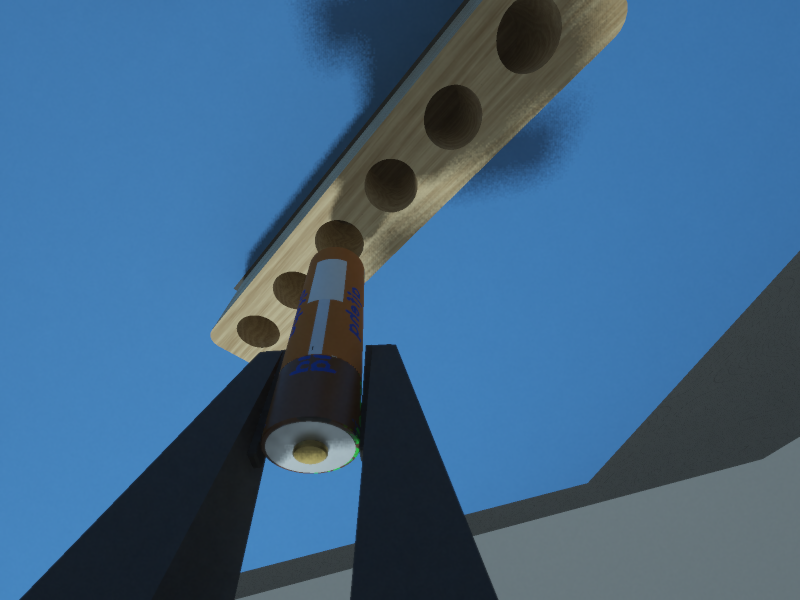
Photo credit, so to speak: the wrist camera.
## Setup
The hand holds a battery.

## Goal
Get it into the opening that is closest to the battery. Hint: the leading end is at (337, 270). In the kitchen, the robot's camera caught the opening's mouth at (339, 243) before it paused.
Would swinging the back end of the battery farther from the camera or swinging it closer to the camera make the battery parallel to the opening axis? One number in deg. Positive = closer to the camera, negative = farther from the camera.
1

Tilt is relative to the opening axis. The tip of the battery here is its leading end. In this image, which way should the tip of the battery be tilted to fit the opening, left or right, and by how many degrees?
Right, 2 degrees

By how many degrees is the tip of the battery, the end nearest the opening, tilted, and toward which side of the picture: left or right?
2° to the left

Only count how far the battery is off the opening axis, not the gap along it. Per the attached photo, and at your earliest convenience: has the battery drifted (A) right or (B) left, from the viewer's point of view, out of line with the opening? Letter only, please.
A

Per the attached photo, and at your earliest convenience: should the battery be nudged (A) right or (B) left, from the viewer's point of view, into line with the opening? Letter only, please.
B
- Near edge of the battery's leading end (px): (342, 247)
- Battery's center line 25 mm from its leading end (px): (330, 316)
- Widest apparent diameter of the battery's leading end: 55 px
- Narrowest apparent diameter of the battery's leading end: 46 px
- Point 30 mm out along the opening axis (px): (329, 283)
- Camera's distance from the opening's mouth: 14.1 cm

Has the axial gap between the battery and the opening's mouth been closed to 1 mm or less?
No
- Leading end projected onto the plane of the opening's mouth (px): (343, 243)
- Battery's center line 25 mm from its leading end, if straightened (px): (327, 315)
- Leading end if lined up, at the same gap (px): (332, 271)
